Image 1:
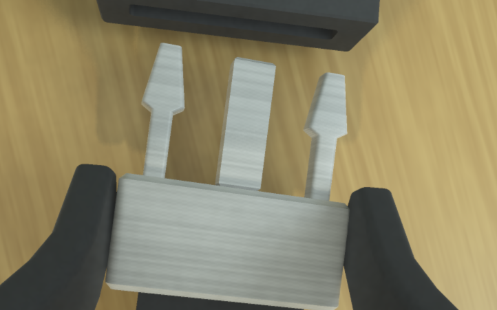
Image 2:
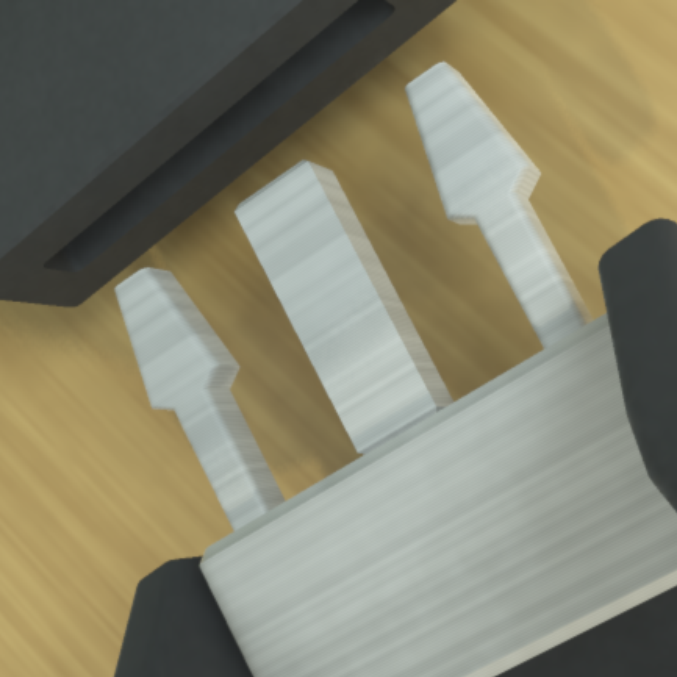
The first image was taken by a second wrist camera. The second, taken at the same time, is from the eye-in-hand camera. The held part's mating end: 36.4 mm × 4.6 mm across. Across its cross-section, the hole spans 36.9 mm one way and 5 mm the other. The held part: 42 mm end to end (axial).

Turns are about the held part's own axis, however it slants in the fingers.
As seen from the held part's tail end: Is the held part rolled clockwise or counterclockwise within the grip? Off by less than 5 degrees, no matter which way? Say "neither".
clockwise
